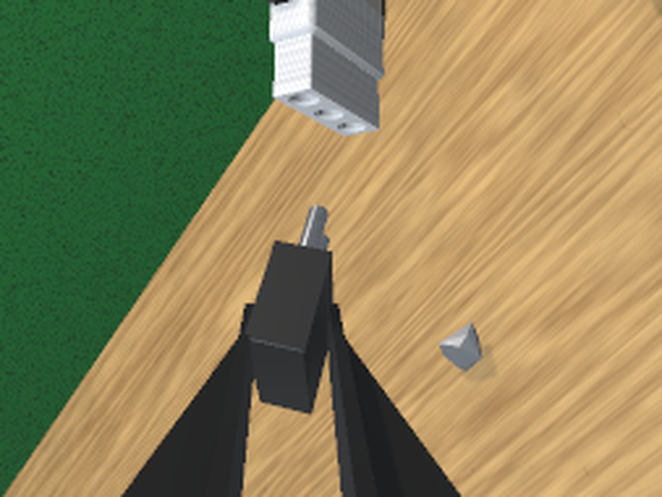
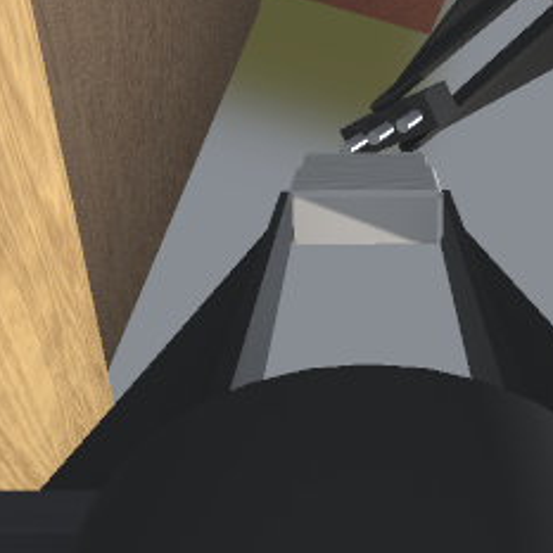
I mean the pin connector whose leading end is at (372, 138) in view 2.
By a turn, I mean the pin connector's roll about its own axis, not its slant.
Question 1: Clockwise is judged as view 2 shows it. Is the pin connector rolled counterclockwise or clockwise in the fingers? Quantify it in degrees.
4° clockwise
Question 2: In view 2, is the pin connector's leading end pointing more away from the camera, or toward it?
toward
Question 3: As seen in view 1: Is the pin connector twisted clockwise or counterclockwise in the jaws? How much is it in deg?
4° counterclockwise
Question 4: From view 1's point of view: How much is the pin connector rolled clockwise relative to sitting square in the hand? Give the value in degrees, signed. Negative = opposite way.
-4
